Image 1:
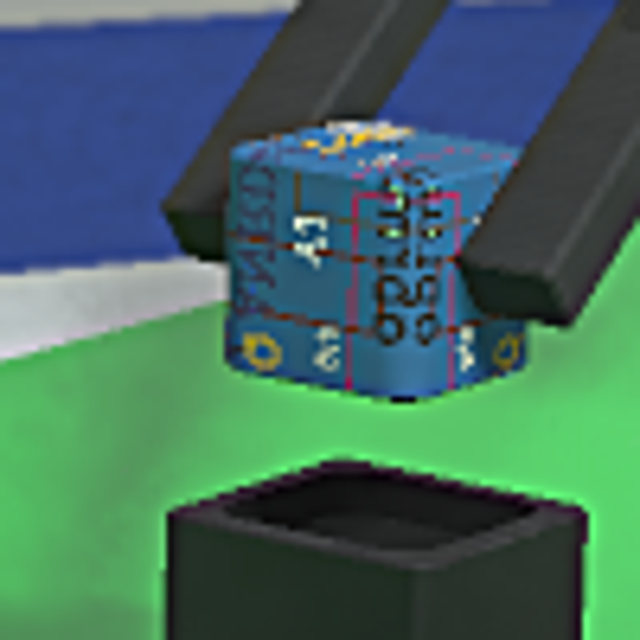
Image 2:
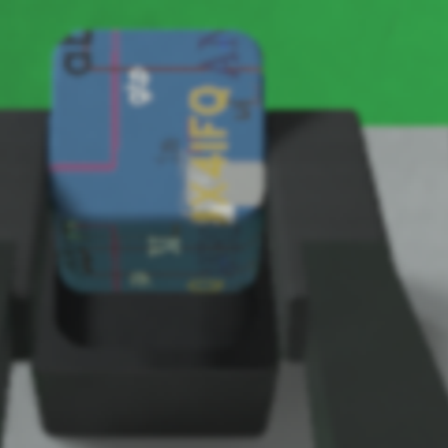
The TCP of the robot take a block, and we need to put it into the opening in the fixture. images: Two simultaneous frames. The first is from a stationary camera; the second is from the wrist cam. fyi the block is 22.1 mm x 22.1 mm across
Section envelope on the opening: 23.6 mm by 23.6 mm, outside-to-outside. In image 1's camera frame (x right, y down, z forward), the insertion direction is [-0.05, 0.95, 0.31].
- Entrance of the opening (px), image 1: [379, 509]
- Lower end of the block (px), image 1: [376, 367]
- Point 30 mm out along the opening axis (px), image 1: [391, 192]
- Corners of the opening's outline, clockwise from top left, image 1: [202, 511], [347, 465], [554, 507], [414, 556]
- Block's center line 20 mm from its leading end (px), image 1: [384, 153]
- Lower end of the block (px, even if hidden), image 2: [158, 201]
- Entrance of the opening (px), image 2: [154, 253]
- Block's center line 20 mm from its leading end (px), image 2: [158, 122]
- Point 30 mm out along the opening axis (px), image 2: [154, 144]
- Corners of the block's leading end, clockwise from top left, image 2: [67, 118], [249, 118], [254, 289], [62, 289]
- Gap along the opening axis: 13.7 mm
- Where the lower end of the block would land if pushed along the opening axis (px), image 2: [158, 248]
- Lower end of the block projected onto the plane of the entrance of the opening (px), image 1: [371, 510]

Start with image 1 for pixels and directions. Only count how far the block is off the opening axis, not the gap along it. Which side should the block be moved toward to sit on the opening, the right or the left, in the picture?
right

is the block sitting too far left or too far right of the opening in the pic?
too far left
